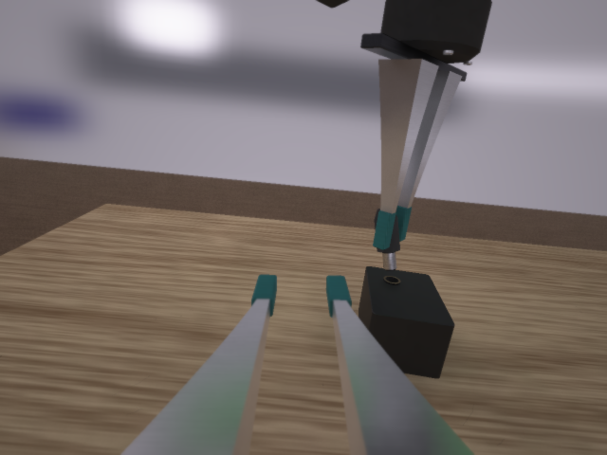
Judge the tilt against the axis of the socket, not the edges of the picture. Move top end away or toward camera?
toward

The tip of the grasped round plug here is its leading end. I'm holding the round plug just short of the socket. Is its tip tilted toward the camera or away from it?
Toward the camera.

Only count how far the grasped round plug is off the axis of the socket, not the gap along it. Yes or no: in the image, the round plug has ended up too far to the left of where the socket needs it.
Yes

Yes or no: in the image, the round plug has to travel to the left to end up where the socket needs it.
No

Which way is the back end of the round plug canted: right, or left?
It's canted left.

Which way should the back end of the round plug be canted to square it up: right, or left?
It should be canted right.

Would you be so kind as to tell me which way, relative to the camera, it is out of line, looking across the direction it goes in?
Toward the camera
